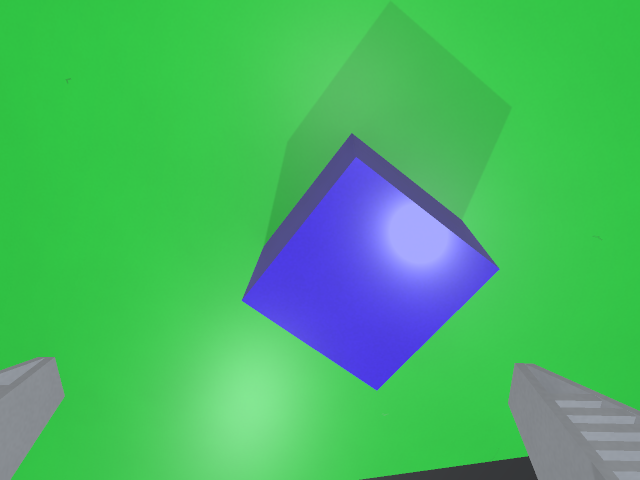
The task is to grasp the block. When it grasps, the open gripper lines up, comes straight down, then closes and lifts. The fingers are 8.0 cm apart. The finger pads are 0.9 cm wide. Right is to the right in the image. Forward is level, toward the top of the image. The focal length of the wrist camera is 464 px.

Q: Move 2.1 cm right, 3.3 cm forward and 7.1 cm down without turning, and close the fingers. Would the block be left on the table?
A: Yes

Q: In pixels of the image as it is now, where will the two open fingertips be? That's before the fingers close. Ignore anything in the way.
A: [241, 132] and [516, 130]

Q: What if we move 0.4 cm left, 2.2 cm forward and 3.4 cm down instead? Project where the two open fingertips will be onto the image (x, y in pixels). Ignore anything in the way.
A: [108, 203] and [456, 202]

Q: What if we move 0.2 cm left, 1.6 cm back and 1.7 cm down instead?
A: [108, 385] and [465, 390]
